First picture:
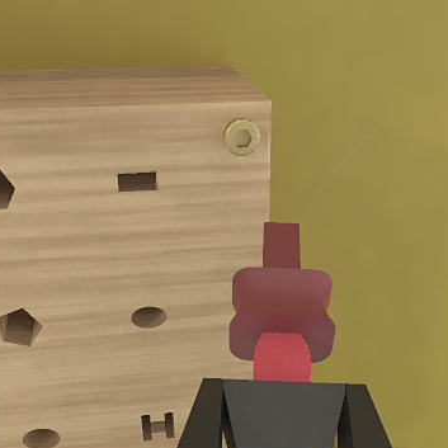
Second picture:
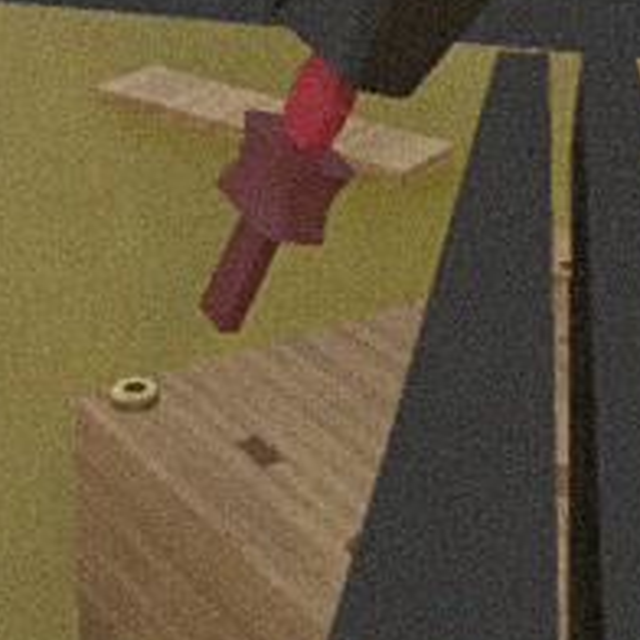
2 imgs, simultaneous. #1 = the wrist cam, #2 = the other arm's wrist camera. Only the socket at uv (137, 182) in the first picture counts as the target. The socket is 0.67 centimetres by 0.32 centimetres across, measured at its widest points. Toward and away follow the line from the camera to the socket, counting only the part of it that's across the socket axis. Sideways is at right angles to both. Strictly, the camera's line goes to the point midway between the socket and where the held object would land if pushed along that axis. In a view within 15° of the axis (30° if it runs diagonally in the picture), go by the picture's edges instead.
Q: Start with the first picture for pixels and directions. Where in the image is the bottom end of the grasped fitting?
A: (281, 228)
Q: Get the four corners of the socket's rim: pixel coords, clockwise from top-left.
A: (117, 174), (155, 172), (157, 190), (119, 192)
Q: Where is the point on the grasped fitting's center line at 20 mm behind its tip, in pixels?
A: (281, 305)
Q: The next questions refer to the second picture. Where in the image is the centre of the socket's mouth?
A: (260, 449)
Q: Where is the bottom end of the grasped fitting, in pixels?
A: (217, 320)
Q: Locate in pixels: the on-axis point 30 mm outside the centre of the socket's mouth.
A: (266, 219)
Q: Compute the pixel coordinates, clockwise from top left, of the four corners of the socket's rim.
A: (235, 441), (257, 434), (286, 458), (264, 466)
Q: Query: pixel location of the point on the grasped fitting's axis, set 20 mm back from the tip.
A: (277, 191)
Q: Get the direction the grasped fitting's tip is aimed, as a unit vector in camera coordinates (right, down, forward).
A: [-0.43, 0.87, 0.24]
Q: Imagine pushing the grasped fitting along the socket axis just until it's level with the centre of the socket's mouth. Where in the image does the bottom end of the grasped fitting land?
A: (217, 350)
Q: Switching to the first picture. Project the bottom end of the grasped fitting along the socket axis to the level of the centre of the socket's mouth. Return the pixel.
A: (275, 220)
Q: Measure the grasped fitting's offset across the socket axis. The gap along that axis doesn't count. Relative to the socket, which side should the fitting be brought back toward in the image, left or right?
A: Left
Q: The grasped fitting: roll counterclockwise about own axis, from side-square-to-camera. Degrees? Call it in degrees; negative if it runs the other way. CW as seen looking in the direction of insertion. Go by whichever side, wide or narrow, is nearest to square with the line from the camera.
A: -4
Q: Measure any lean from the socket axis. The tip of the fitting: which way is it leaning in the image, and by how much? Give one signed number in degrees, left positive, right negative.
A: -18°
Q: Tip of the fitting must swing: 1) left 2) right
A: 1
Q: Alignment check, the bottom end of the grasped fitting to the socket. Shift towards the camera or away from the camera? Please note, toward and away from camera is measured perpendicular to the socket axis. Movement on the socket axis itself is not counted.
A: towards
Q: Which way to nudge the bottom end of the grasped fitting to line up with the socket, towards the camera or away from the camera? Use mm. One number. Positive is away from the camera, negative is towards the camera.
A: -17.2
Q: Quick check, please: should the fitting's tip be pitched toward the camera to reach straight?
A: No
